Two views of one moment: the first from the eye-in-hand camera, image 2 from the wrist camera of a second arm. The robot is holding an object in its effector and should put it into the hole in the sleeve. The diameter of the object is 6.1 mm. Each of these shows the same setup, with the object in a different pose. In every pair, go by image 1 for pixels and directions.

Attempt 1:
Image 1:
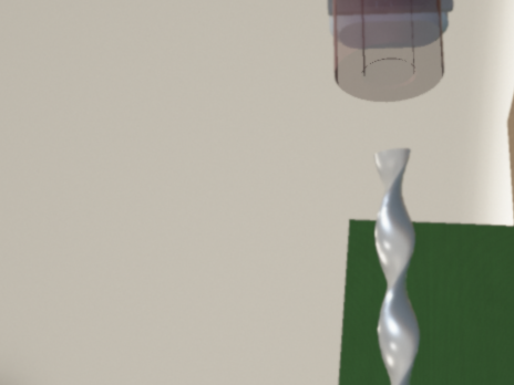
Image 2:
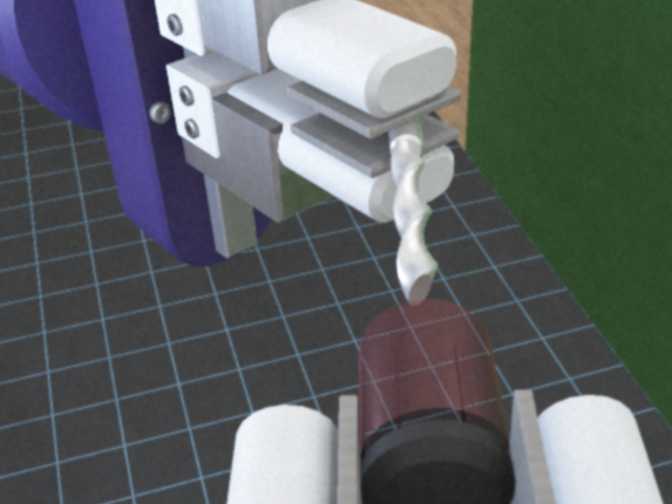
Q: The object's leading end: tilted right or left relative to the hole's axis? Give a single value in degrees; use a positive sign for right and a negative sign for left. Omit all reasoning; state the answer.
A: 0
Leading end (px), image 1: [392, 153]
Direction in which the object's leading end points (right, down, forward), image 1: [-0.02, -0.98, 0.21]
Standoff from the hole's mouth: 13.6 mm

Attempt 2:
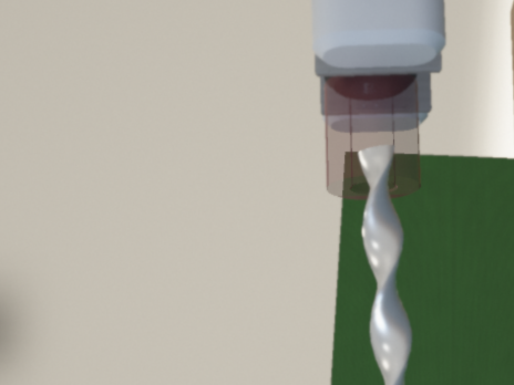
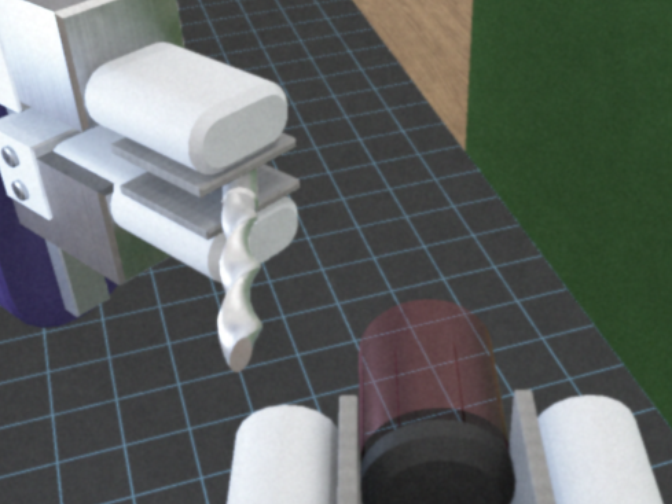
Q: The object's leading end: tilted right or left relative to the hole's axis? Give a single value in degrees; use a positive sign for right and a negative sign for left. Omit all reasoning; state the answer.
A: -3
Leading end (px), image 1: [376, 150]
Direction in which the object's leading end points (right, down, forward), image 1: [-0.07, -0.98, 0.18]
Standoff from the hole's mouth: 0.6 mm

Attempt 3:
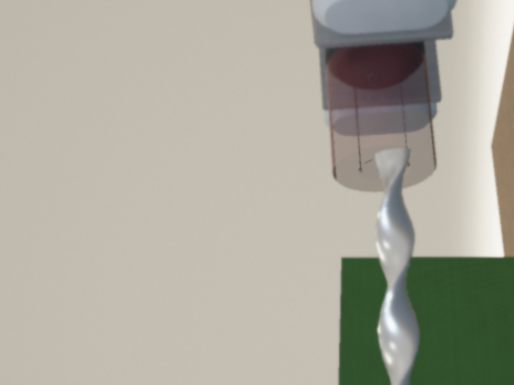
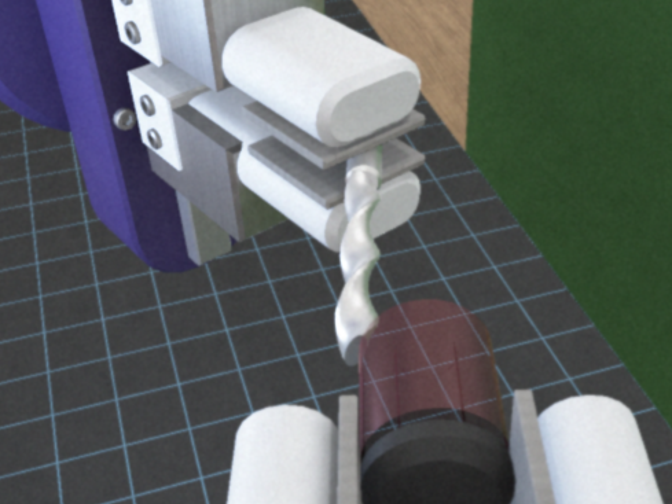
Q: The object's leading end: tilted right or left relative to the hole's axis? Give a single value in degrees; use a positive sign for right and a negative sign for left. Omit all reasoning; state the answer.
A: 3
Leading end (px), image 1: [392, 153]
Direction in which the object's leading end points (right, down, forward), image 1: [-0.02, -0.98, 0.21]
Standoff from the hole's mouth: 1.6 mm

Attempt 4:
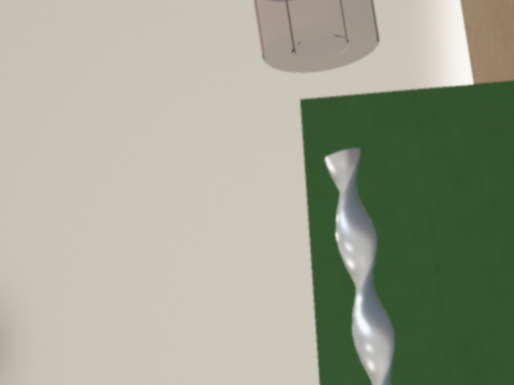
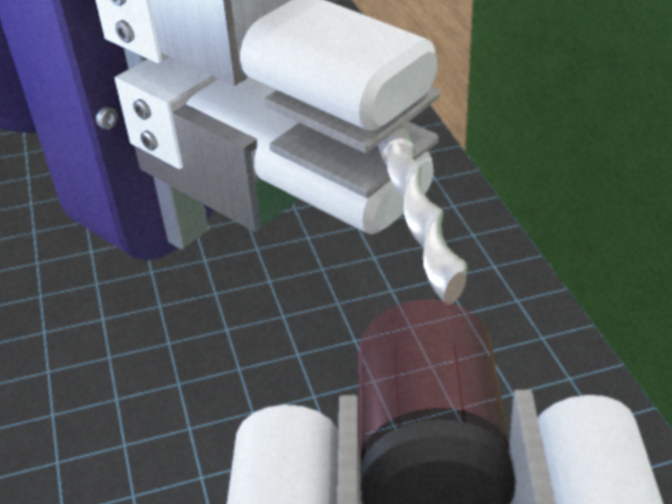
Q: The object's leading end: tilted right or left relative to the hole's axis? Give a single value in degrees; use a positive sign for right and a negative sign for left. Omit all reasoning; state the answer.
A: -1
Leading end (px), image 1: [342, 154]
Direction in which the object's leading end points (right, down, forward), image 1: [-0.16, -0.97, 0.19]
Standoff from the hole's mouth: 14.8 mm

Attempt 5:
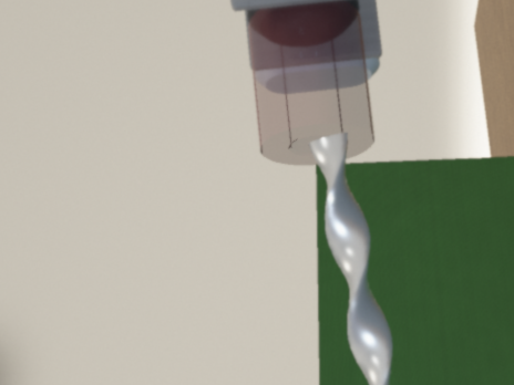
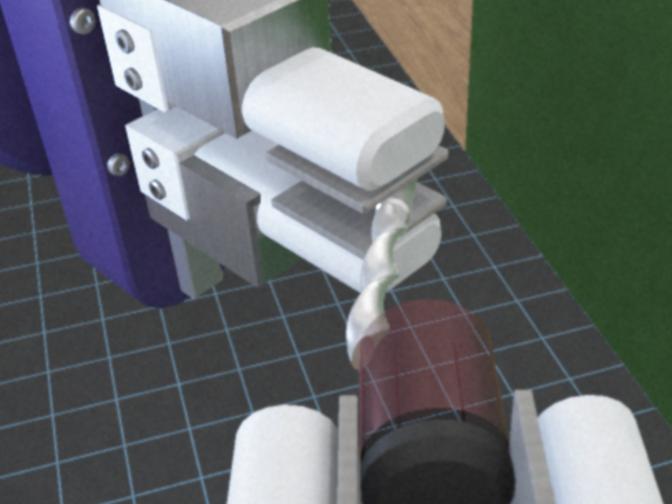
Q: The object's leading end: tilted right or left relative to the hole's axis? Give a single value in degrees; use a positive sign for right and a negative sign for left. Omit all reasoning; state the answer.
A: -6
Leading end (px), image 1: [327, 138]
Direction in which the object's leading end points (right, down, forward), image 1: [-0.21, -0.98, -0.02]
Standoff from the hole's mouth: 2.1 mm
